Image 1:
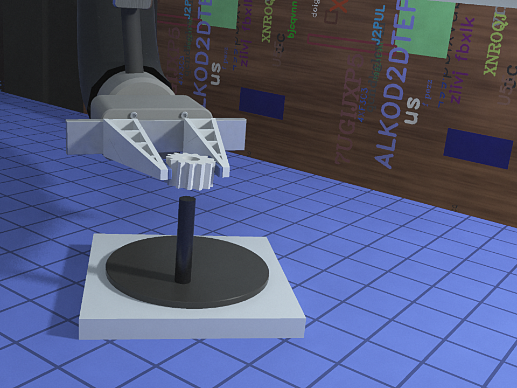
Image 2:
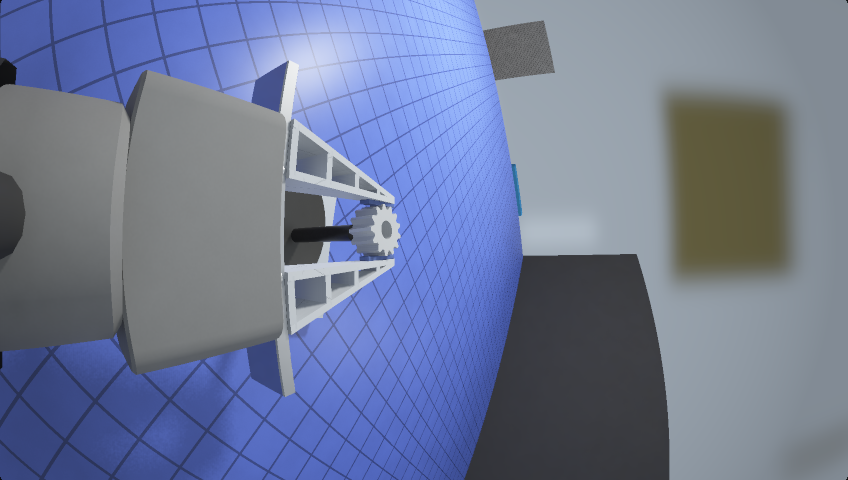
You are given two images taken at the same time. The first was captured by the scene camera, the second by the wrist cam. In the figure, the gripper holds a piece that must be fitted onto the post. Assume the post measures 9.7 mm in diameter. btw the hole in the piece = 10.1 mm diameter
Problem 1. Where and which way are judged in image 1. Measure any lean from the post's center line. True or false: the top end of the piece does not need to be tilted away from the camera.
True
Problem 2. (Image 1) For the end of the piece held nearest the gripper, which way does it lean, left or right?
right
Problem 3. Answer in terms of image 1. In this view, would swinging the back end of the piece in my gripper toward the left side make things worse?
No
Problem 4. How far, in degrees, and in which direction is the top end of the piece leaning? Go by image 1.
2° to the right
